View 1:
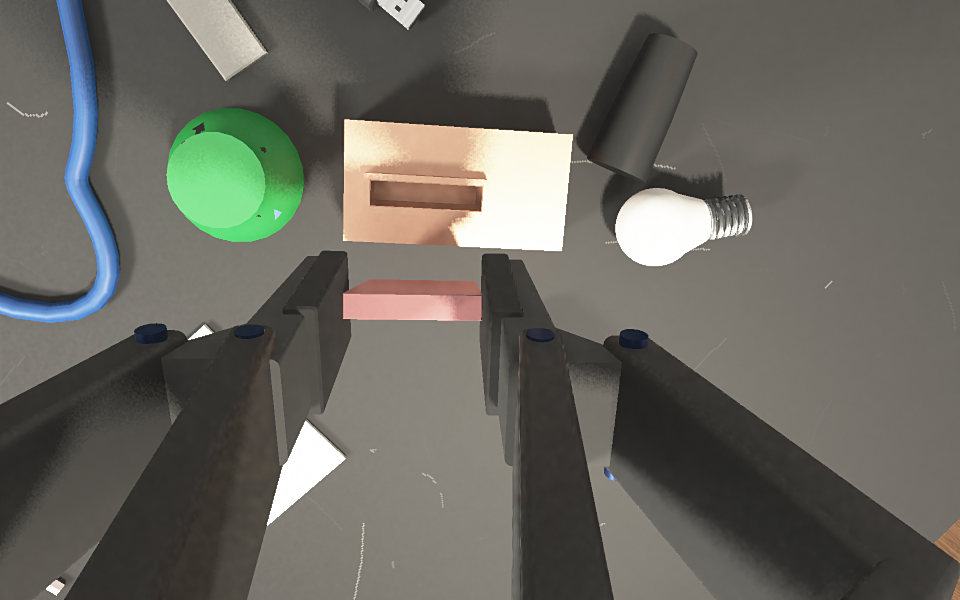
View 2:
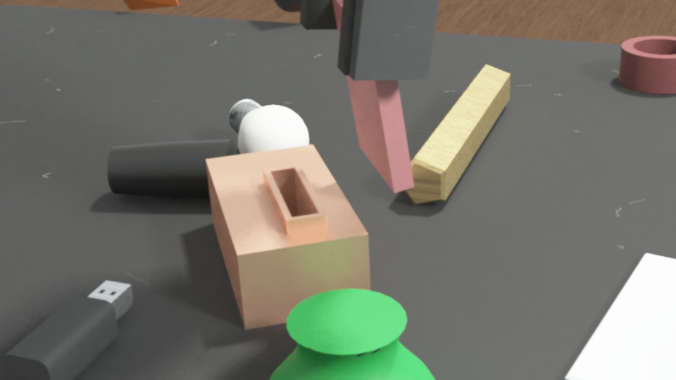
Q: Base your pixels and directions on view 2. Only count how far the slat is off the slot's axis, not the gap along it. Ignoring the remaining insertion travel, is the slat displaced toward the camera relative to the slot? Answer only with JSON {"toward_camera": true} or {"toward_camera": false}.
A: {"toward_camera": false}

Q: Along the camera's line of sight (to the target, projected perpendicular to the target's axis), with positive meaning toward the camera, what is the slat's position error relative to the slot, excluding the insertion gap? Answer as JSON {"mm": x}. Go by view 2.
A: {"mm": -6}

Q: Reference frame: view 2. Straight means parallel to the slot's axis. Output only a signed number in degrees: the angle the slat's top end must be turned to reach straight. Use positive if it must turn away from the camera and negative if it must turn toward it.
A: 5

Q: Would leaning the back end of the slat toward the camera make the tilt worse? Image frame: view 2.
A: Yes

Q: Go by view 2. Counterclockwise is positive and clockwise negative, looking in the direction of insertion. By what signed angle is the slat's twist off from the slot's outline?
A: +2°

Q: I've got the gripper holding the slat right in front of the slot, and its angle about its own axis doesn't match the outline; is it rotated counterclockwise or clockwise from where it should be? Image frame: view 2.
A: It's rotated 2° counterclockwise from where it should be.

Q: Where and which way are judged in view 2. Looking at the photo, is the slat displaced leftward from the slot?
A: No

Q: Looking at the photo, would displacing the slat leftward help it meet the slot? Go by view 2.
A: Yes

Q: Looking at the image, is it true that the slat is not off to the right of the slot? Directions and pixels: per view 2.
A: No

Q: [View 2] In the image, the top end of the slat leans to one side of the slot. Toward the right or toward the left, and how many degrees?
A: Toward the left, 7°

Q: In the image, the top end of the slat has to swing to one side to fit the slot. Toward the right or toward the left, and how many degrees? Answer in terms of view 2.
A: Toward the right, 7°
